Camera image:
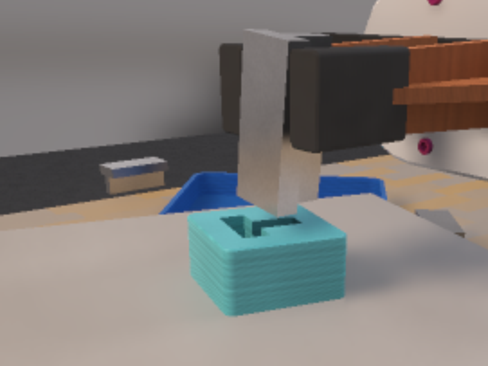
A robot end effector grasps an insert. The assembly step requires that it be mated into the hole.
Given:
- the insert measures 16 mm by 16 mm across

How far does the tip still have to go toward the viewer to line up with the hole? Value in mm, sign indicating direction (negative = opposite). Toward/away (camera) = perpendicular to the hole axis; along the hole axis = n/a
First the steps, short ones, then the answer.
Tip at (284, 201), hole at (264, 223)
Gap along the axis ≈ 4.9 mm
Pushed straight in, it lands at (284, 221)
Its miss has a component of 2.4 px away from the viewer
Scale that way ≈ 1.24 px/mm
Offset = 2.4 / 1.24 = 1.9 mm
Final answer: 1.9

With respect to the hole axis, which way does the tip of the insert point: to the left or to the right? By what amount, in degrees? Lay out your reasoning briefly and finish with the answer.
Tip at (284, 201)
30 mm back along its center line: (294, 67)
If it were straight, that would be at (285, 66)
The difference has a component of 8.6 px to the right
At about 4.63 px/mm, that's 8.6 / 4.63 = 1.9 mm
Its rear end leans asin(1.9 / 30) = 4° that way, so its tip points to the left
Final answer: 4° left

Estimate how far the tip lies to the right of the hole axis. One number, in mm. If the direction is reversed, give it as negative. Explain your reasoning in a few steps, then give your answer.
Tip at (284, 201), hole at (264, 223)
Gap along the axis ≈ 4.9 mm
Pushed straight in, it lands at (284, 221)
Its miss has a component of 19.6 px to the right
Scale that way ≈ 4.25 px/mm
Offset = 19.6 / 4.25 = 4.6 mm
Final answer: 4.6

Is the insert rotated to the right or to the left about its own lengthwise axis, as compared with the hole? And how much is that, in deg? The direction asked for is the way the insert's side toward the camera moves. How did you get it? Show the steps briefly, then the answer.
Across its tip, its midline runs from (256, 206) to (311, 196)
Matched to the hole, that would run from (252, 203) to (315, 199)
So it's rolled about 13° to the right
Final answer: 13° right

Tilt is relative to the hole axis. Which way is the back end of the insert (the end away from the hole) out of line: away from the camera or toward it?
Toward it
